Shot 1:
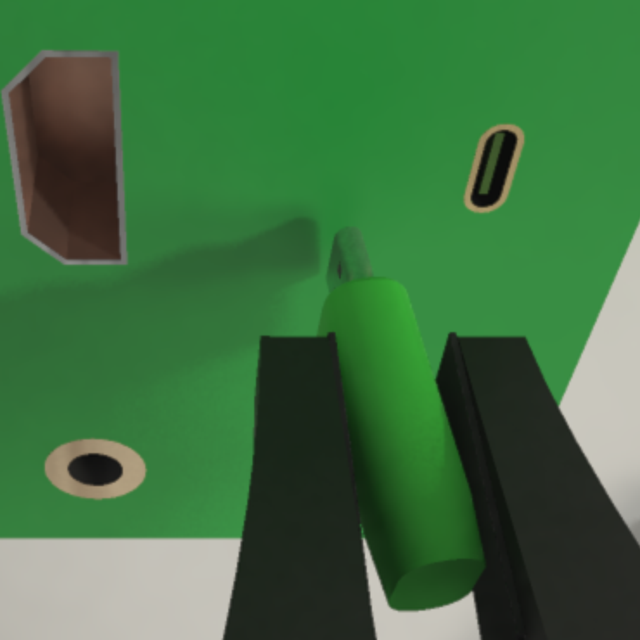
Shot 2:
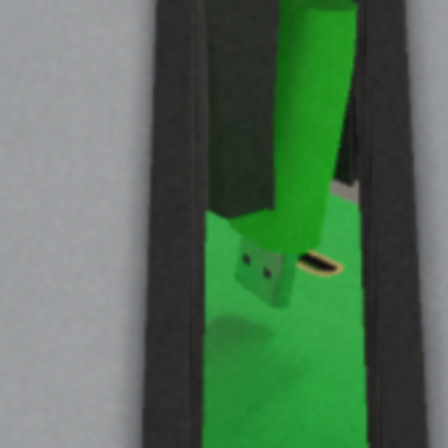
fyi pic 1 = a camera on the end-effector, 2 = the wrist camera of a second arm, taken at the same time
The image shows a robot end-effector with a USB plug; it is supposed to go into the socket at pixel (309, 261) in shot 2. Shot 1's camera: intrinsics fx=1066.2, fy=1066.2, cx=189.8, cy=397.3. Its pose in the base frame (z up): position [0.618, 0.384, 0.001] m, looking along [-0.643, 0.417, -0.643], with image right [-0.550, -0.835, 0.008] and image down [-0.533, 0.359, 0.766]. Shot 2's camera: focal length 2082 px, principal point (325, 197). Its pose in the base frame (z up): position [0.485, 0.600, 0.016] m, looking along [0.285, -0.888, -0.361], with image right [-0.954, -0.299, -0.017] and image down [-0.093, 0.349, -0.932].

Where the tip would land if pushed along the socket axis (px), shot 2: (262, 313)
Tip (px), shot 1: (342, 254)
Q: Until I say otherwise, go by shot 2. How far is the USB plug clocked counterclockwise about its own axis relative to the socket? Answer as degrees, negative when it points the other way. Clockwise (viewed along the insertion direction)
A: 0
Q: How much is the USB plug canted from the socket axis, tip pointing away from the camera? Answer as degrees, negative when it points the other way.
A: 1
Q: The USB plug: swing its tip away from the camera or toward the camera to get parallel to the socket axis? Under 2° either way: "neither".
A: neither
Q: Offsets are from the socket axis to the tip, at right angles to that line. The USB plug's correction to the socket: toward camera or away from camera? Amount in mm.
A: Away from camera, 14.0 mm.
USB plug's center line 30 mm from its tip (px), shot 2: (307, 26)
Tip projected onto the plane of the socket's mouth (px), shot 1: (339, 237)
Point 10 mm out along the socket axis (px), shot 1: (516, 245)
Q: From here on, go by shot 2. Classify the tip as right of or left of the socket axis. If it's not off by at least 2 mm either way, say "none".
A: Left
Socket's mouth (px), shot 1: (493, 169)
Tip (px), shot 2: (261, 293)
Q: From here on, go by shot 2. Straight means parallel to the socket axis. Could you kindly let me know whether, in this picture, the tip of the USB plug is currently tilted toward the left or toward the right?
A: The tip is tilted toward the left.
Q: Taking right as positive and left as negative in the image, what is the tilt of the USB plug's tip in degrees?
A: -11°
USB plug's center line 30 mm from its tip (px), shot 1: (424, 547)
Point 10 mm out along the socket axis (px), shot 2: (307, 178)
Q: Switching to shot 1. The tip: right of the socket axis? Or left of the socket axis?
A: Left
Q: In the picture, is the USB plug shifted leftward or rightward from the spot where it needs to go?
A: It's shifted leftward.
